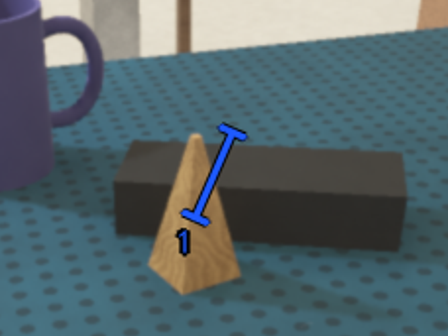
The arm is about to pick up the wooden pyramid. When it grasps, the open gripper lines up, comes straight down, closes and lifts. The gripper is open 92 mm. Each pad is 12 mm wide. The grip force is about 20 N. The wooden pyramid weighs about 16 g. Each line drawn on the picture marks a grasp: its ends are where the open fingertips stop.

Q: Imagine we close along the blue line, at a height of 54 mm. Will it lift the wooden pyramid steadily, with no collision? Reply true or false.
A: false
